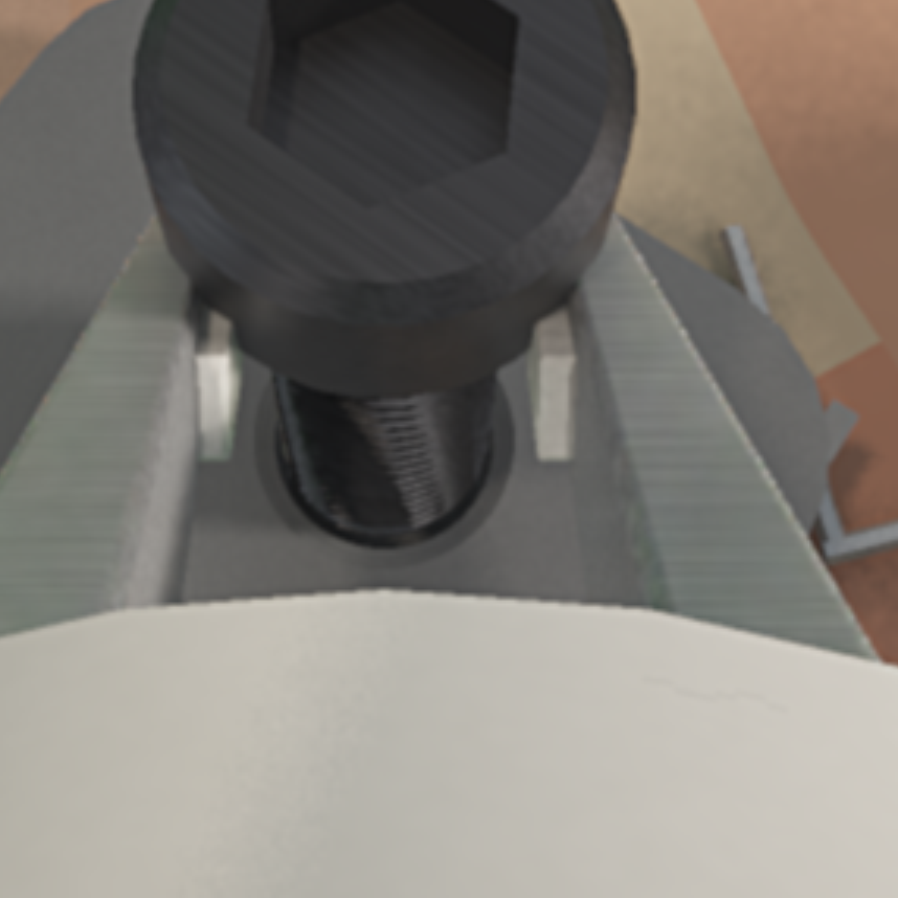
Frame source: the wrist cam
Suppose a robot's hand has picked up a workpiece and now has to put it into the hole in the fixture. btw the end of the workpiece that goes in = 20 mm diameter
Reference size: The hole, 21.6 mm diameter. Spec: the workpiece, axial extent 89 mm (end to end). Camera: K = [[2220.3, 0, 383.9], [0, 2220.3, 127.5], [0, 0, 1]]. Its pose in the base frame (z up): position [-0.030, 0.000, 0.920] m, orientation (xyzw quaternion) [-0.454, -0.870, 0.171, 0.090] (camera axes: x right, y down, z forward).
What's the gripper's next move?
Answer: It's lined up and straight, so slide it straight in.
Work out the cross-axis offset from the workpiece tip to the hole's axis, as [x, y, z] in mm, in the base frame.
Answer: [-0.3, -0.2, 0.0]
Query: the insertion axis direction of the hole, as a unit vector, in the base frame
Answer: [0.00, 0.00, -1.00]
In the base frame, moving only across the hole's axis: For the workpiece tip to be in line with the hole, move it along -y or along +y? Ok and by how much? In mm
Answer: 0.2 mm -y
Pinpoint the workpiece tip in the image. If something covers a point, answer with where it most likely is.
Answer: [384, 437]
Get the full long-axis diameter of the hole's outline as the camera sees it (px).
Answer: 220
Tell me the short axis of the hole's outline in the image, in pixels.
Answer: 214
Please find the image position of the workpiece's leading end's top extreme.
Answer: [384, 348]
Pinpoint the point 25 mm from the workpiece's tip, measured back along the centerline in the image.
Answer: [384, 365]
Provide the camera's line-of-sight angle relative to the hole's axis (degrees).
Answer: 14.4
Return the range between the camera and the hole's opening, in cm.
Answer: 21.9 cm
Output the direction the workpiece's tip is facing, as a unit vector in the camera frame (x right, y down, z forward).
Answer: [0.00, 0.38, 0.93]
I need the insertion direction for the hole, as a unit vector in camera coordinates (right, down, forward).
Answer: [0.00, 0.38, 0.93]
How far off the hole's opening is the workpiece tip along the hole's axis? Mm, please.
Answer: Hard to tell when looking along the axis: probably 0 to 16 mm. A side view would settle it.
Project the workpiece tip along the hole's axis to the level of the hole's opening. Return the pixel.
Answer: [384, 440]
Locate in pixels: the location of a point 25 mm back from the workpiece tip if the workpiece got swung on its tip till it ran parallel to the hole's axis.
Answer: [384, 365]
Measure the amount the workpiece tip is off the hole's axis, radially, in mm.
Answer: 0.3
